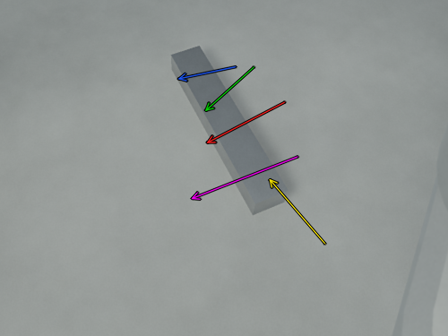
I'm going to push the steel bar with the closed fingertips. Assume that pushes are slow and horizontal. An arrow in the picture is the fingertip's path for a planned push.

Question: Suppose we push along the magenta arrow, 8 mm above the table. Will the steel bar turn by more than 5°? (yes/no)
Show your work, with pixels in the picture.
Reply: The push goes from [297, 156] to [192, 198].
In the picture, it goes mostly left.
The center of mass is at [223, 123].
The push's line passes below the center of mass.
Pushing left, below the center of mass, turns it clockwise.
Answer: yes
